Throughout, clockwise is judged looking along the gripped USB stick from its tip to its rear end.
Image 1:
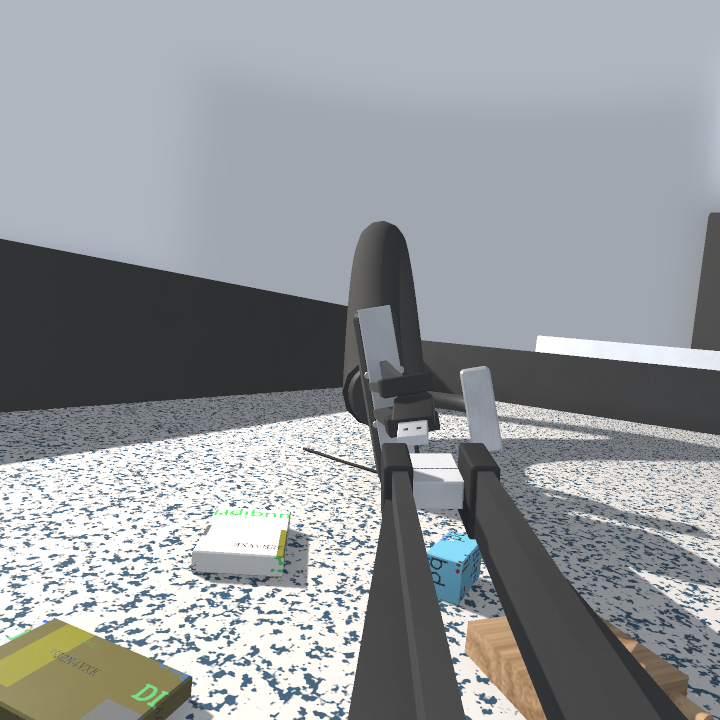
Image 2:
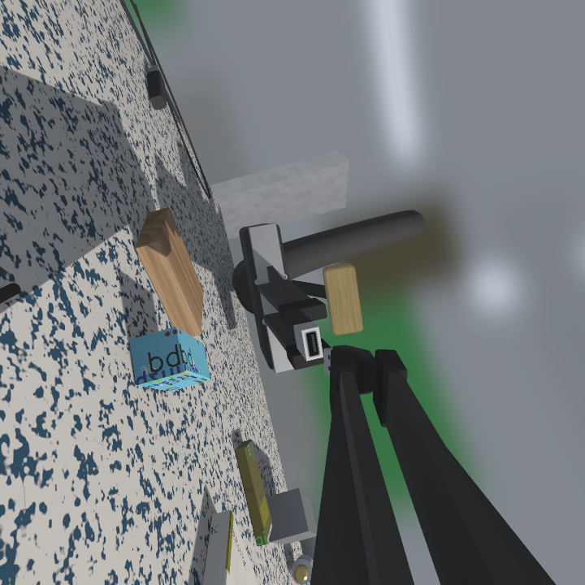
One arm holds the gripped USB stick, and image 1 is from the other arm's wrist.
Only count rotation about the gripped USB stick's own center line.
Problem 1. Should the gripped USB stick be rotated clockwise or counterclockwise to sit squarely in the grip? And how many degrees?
Counterclockwise, 3 deg
